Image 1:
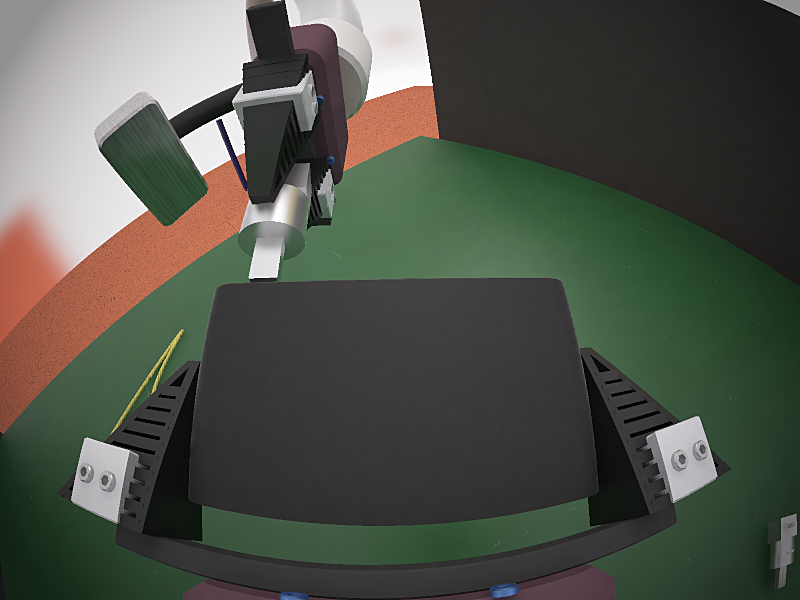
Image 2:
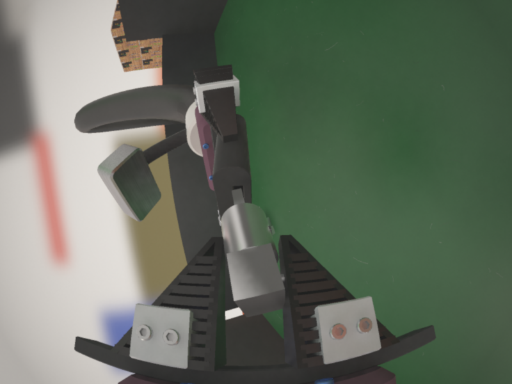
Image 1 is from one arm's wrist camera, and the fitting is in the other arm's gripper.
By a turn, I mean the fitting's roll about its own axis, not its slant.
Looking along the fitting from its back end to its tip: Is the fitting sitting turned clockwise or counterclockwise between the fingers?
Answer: Counterclockwise
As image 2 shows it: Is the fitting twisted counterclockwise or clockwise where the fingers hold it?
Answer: Counterclockwise
